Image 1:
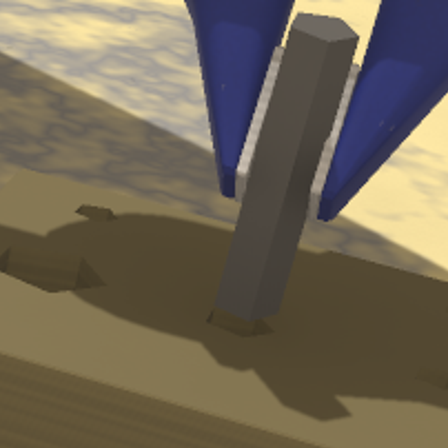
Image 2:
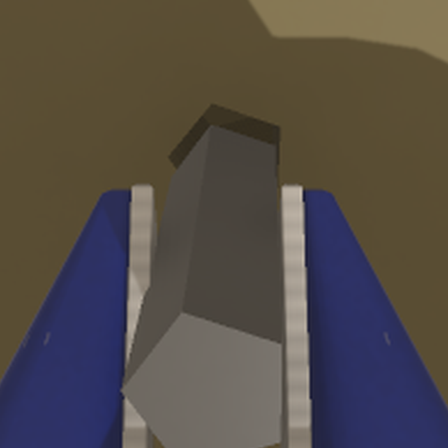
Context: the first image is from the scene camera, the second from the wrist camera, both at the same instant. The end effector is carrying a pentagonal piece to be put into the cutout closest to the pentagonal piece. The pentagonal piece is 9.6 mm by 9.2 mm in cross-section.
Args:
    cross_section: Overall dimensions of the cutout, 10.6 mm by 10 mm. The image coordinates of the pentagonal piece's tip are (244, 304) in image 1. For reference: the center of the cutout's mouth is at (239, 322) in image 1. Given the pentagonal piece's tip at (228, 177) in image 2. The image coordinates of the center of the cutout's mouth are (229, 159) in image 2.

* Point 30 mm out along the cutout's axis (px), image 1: (290, 129)
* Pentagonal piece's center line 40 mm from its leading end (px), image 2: (211, 367)
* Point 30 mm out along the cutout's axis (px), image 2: (228, 323)
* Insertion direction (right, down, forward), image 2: [0.01, -0.32, 0.95]
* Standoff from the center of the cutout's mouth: 2.7 mm
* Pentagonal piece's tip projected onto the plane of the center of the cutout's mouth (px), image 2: (228, 166)
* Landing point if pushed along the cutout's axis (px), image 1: (240, 321)
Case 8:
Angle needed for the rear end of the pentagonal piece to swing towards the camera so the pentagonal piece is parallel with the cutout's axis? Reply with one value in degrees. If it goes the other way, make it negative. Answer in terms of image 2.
-7
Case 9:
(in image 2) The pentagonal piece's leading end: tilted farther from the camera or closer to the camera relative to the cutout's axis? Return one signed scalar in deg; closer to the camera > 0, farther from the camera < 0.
-7
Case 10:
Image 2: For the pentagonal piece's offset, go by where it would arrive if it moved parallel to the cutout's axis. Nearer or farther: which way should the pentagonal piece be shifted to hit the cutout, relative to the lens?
Nearer
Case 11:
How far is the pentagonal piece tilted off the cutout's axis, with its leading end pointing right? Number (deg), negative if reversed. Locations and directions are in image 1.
-1
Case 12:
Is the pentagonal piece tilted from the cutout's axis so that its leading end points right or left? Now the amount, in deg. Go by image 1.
Left, 1°
